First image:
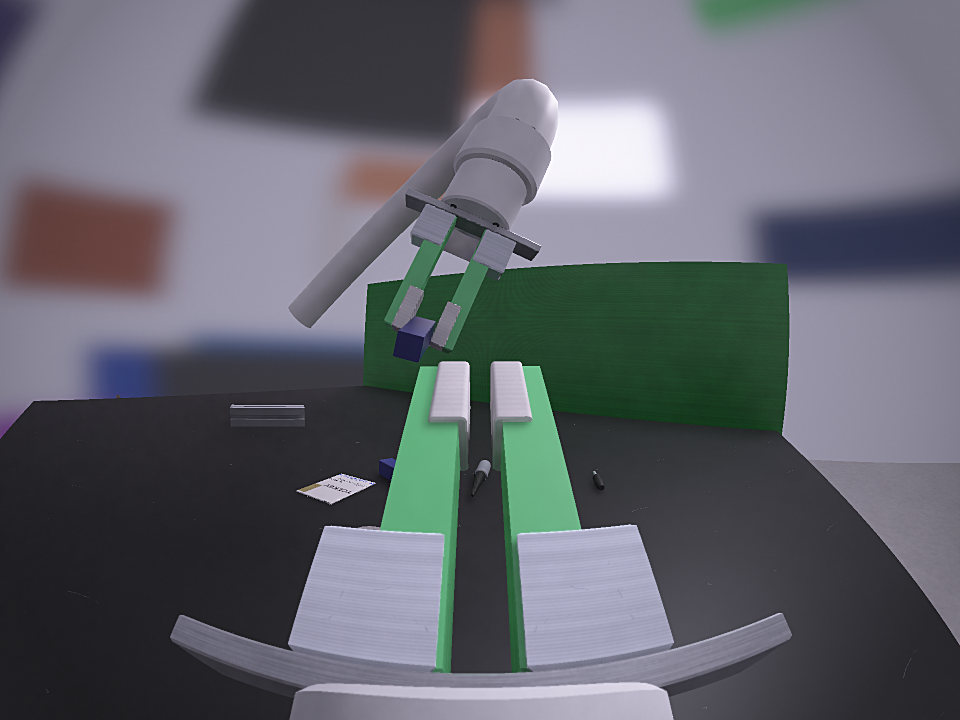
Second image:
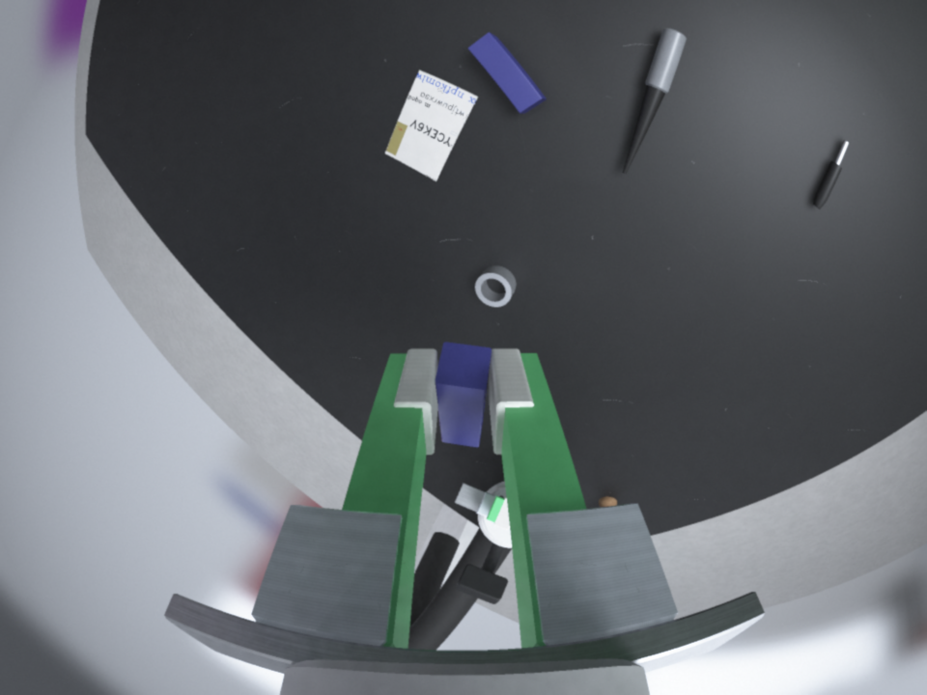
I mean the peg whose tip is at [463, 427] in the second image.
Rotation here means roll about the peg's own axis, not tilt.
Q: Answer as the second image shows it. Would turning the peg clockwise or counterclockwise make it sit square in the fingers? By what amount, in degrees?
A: Counterclockwise, 9°
